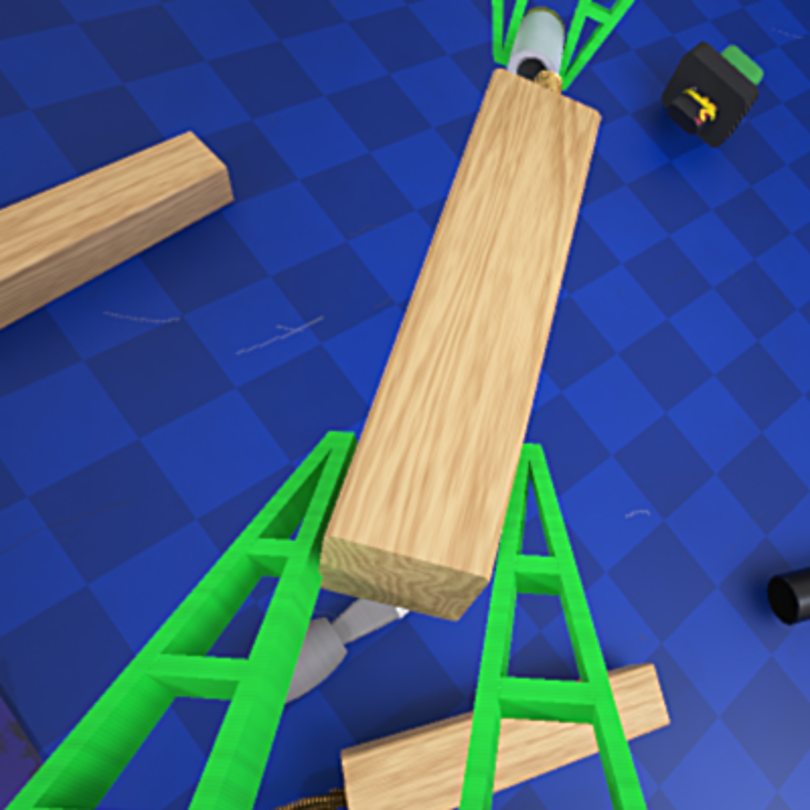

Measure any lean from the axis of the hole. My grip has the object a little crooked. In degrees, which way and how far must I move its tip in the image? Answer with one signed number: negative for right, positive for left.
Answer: 3°

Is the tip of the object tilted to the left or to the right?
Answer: The tip is tilted to the right.

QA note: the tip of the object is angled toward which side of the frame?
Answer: Right

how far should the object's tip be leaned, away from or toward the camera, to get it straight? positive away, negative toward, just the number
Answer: +5°

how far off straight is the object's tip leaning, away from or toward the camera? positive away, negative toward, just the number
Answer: -5°

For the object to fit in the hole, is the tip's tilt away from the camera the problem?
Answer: No

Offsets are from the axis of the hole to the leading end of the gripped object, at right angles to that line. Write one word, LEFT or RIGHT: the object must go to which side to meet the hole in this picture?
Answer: LEFT

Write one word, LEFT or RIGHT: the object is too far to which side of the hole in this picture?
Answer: RIGHT
